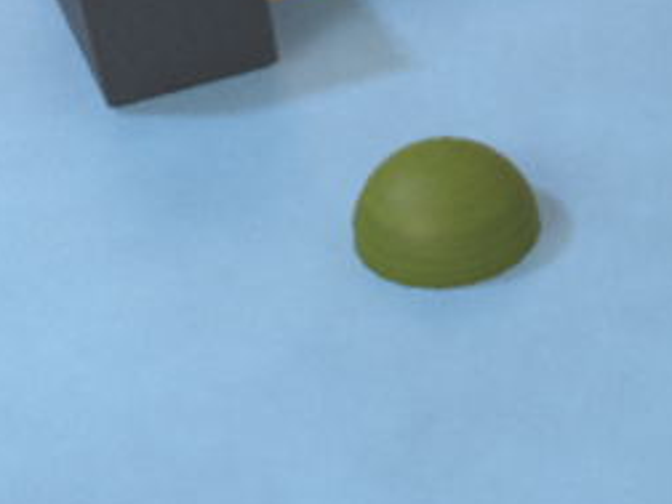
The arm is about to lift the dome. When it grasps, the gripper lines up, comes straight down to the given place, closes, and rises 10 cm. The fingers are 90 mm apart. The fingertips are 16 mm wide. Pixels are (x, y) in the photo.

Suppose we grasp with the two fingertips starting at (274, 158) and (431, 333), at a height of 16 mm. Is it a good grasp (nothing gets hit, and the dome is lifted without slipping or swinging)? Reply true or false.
false
